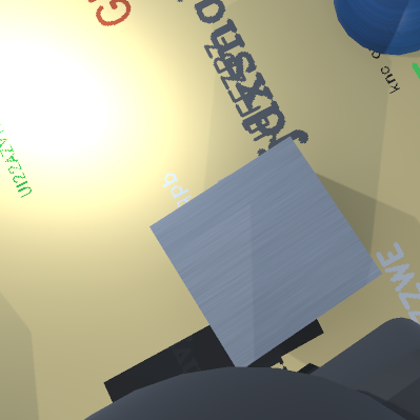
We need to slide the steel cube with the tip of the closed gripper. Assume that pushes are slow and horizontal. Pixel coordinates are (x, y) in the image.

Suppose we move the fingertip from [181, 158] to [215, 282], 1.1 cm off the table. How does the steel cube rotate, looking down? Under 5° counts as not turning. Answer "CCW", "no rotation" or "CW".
CCW
